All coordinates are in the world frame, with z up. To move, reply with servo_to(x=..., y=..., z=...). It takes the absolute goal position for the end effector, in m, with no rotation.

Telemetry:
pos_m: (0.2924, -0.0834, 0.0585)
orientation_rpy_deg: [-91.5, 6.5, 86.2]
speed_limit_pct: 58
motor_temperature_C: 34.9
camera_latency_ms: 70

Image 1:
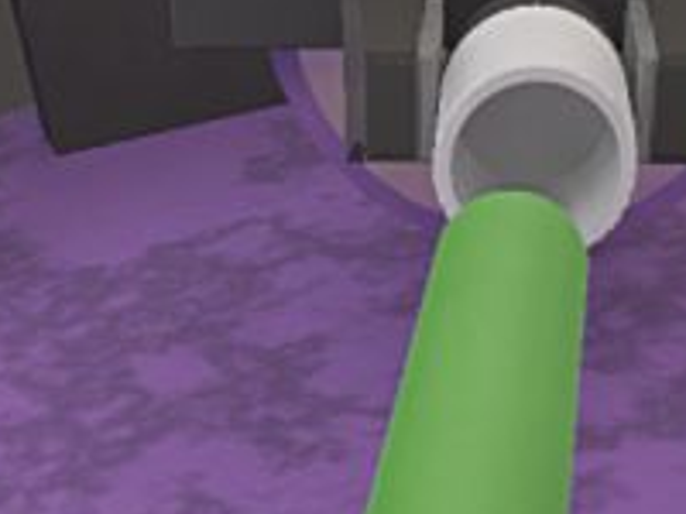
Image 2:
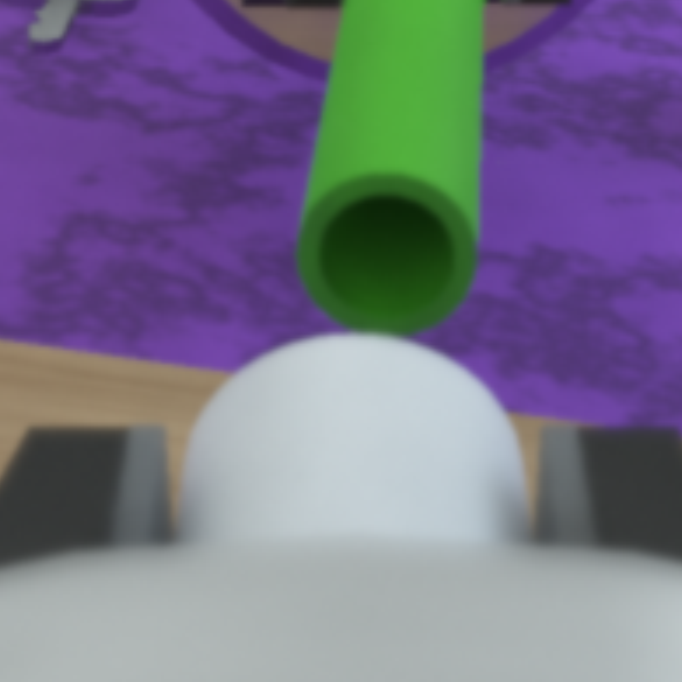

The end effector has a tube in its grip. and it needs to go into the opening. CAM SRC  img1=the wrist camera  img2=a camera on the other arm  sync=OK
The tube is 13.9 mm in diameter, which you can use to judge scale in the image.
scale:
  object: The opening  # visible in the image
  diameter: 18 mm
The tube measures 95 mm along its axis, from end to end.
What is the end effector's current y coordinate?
-0.0834
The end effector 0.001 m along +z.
servo_to(x=0.2924, y=-0.0834, z=0.0595)
